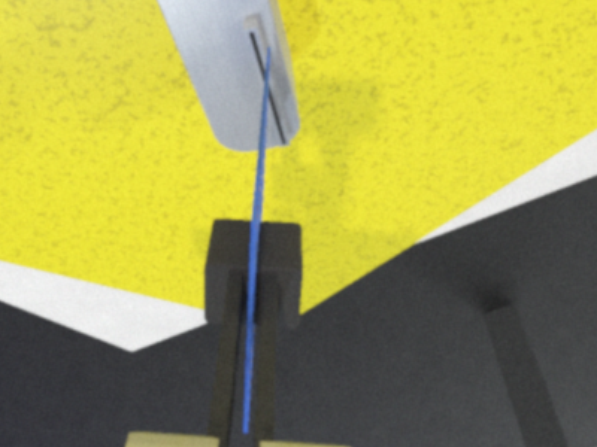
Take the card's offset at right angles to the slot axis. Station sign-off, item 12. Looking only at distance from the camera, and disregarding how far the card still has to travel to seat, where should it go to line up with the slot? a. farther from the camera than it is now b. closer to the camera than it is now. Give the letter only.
b
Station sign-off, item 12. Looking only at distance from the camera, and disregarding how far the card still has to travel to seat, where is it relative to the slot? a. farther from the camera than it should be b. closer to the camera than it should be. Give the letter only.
a
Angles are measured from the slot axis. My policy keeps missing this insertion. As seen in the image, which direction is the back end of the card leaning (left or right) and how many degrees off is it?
Left, 4.3 degrees
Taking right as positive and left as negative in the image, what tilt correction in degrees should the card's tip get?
-4.3°
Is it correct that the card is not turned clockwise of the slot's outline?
No
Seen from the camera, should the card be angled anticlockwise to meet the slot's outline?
Yes
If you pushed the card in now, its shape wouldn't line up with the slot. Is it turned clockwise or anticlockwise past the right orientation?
It's turned clockwise past it.
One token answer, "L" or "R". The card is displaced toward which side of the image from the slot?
L
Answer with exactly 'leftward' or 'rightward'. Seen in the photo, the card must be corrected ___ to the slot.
rightward
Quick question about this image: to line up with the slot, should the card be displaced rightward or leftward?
It should be displaced rightward.
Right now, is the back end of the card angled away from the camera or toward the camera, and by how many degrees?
Toward the camera, 21.5 degrees
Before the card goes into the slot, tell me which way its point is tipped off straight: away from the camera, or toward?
Away
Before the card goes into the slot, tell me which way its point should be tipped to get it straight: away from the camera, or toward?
Toward
